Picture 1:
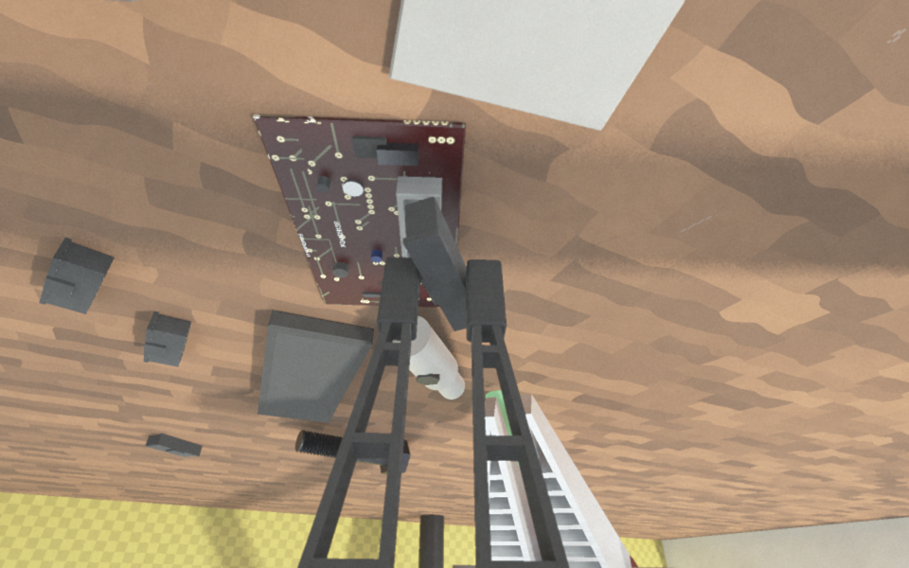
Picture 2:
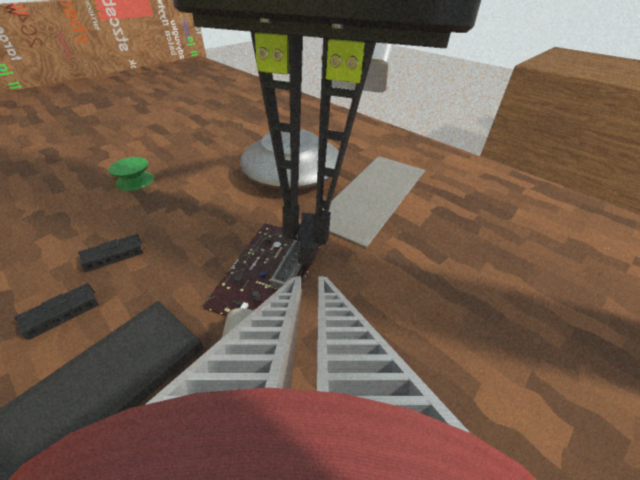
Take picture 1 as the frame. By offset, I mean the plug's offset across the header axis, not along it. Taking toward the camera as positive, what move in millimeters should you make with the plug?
-9 mm

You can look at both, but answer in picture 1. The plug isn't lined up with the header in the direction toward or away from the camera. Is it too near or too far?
Too near

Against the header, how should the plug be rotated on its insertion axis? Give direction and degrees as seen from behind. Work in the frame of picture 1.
Clockwise 19.5°

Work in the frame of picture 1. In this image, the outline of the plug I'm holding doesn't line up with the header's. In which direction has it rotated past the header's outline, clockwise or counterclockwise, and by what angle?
Counterclockwise, 19.5°.

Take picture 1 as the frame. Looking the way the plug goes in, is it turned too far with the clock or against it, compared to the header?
Against it

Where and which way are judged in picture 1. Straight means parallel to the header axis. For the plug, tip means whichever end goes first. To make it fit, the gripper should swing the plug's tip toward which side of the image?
Right

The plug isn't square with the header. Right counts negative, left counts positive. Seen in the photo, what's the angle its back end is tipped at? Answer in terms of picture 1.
-5.6°

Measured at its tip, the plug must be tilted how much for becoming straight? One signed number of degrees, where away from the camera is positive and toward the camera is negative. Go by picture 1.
-7.4°

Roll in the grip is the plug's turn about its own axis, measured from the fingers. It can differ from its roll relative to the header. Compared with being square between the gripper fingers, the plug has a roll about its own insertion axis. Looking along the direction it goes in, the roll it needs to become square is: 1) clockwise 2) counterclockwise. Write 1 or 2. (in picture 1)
1

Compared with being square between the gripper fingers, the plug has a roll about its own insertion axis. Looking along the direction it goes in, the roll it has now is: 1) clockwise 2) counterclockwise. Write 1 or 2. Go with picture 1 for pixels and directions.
2

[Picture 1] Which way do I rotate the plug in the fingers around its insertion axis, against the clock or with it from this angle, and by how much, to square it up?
With the clock, 19.9°

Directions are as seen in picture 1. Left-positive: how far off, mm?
-7 mm

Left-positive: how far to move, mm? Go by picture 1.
7 mm
